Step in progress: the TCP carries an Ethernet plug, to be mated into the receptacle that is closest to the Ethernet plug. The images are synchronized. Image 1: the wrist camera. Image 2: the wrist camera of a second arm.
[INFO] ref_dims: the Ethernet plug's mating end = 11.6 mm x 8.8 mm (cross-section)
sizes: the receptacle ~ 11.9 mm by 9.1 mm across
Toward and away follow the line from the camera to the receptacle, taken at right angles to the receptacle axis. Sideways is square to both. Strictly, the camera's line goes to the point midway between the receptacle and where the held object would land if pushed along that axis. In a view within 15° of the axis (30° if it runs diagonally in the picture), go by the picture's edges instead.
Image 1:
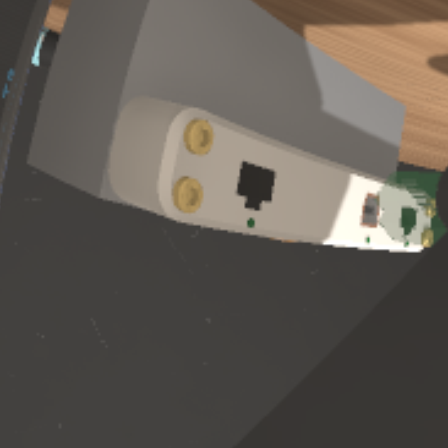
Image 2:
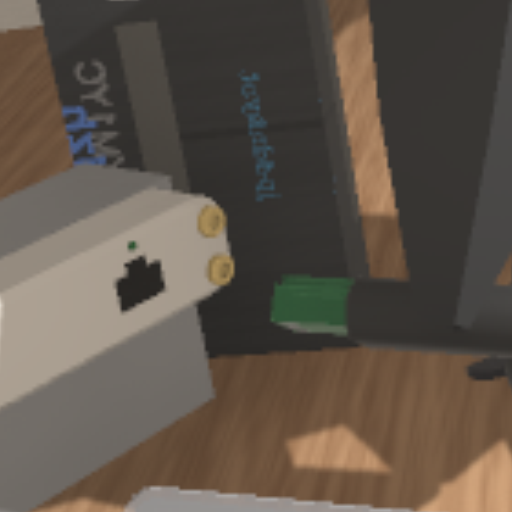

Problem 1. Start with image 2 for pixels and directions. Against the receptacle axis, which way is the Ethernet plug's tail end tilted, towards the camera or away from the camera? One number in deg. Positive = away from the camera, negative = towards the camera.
19
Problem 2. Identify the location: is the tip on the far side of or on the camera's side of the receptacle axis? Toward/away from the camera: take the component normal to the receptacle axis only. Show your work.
Image 2: tip at (284, 307), receptacle at (140, 285)
Image 1: tip at (400, 208), receptacle at (256, 182)
Let g be the gap along the axis, d the offset away from image 2's camera, and s the offset downward in image 2
s ≈ -1.8 mm
In image 2 it looks 26.1 mm out along the axis: 0.68 g + 0.74 d = 26.1
In image 1 it looks 24.8 mm out along the axis: 0.79 g - 0.51 d + 0.34 s = 24.8
Solving: g = 34.5 mm, d = 3.6 mm
So: far side
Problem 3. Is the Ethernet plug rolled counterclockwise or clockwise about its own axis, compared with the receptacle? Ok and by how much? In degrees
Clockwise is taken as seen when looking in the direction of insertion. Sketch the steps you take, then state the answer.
Across its tip, its midline runs from (281, 331) to (287, 284)
Matched to the receptacle, that would run from (287, 329) to (281, 285)
So it's rolled about 35° clockwise
So: 35° clockwise
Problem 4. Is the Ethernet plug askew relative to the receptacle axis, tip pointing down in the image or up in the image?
down
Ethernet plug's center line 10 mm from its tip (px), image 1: (444, 211)
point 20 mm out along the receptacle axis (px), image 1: (339, 200)
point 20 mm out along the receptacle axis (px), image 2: (212, 301)
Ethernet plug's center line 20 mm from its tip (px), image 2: (388, 314)
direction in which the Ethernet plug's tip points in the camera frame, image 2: [-0.92, -0.05, 0.39]
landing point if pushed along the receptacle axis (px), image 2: (156, 280)
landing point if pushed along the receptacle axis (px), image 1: (245, 176)
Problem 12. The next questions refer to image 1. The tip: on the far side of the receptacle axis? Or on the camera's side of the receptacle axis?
camera's side
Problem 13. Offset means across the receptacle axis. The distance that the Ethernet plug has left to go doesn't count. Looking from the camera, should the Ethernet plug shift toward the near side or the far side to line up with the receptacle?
Far side
